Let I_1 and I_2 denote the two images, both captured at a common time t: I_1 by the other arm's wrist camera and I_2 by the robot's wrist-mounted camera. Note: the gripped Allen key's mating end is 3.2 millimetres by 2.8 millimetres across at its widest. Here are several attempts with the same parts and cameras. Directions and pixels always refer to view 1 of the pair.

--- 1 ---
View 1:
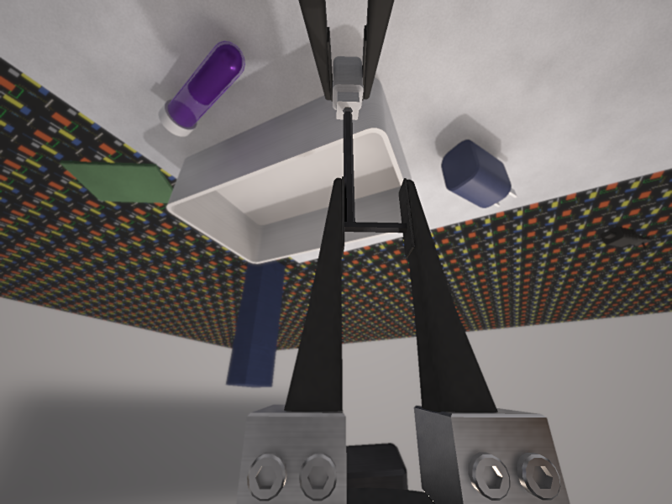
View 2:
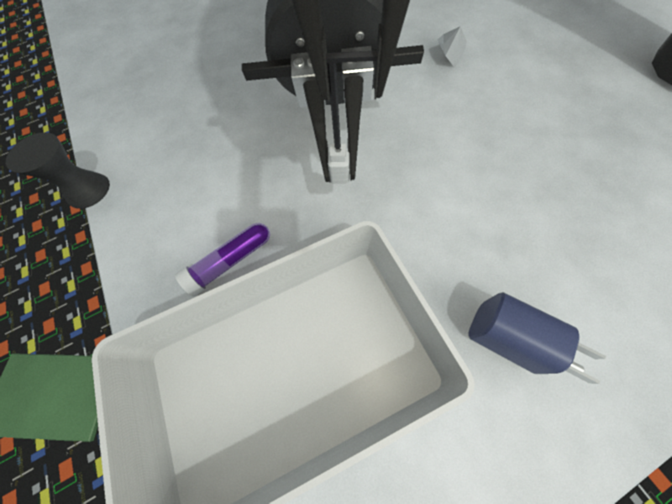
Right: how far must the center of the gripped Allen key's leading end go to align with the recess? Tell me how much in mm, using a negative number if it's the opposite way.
0.0
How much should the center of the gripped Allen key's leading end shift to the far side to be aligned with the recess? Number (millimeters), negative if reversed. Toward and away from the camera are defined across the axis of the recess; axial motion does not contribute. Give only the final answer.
0.0
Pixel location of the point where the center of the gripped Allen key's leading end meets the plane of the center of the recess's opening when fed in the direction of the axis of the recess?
(347, 110)

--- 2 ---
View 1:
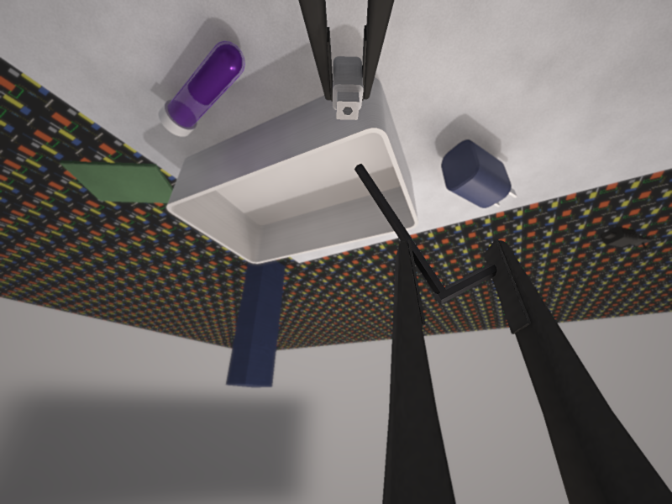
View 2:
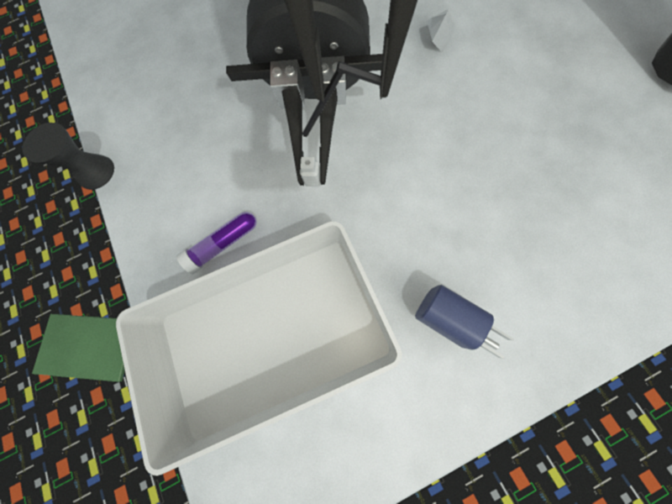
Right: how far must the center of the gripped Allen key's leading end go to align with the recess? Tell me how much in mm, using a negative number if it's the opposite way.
-3.1
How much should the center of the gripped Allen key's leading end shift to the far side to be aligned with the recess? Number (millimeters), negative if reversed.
0.7
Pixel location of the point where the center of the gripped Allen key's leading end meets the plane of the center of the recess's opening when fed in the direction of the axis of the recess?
(356, 108)

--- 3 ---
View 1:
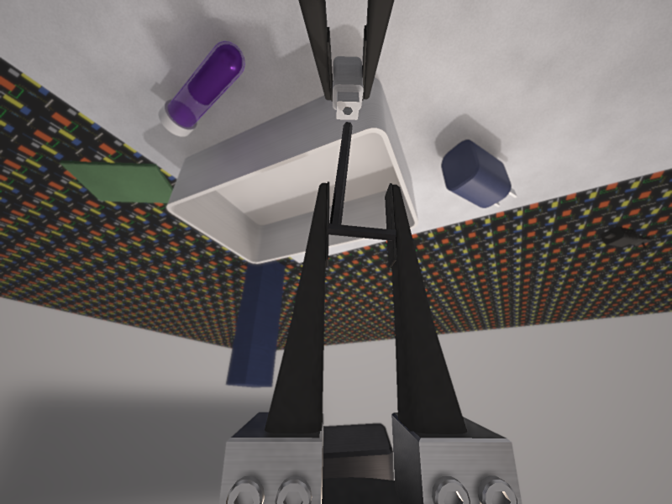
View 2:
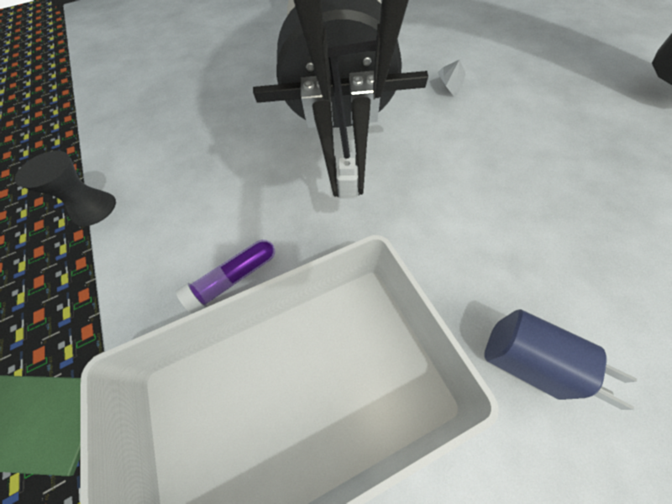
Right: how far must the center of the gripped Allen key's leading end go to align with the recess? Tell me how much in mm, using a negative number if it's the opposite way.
0.0
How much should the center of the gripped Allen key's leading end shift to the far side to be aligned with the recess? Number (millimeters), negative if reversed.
-1.3
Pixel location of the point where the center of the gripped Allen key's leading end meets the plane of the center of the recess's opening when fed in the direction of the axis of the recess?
(347, 114)
